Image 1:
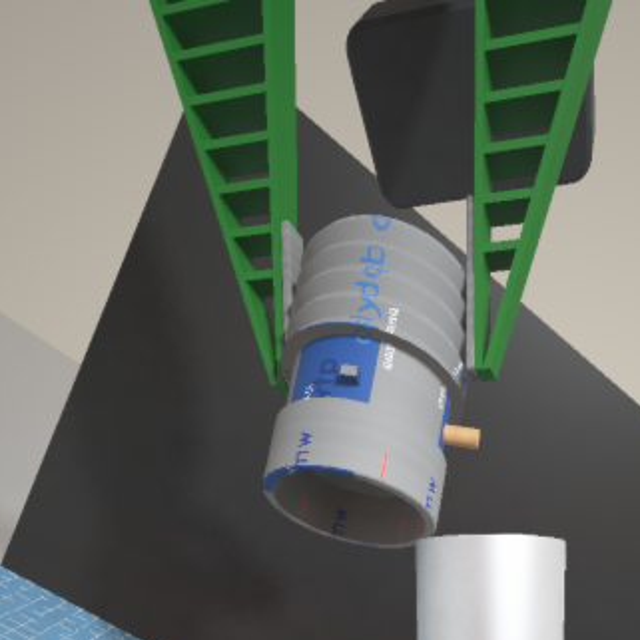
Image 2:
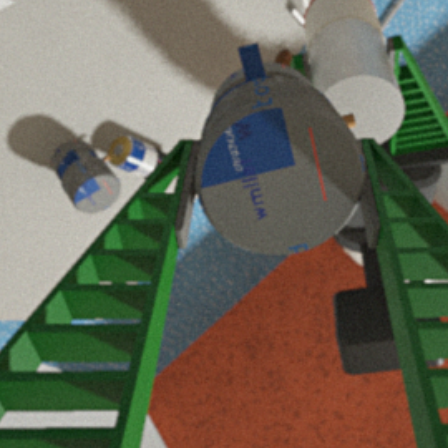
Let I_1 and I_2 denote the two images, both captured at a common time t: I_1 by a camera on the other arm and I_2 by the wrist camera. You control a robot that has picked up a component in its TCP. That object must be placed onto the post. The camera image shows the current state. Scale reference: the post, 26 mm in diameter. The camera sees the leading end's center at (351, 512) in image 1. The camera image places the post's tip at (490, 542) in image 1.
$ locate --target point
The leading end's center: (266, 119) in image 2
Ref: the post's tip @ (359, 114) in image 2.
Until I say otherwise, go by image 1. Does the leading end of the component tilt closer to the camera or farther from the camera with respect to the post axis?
closer
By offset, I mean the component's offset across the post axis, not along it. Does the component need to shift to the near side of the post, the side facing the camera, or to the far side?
near
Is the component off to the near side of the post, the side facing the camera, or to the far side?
far
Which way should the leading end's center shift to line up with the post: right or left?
right
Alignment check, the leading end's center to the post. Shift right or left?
right
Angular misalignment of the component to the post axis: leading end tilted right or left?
left
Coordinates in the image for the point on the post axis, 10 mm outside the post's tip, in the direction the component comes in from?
(490, 483)
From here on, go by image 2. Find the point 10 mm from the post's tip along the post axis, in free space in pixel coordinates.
(363, 135)
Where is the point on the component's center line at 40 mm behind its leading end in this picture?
(279, 173)
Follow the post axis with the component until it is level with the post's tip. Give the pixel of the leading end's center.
(266, 106)
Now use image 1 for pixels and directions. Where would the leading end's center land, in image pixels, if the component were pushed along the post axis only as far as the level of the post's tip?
(352, 547)
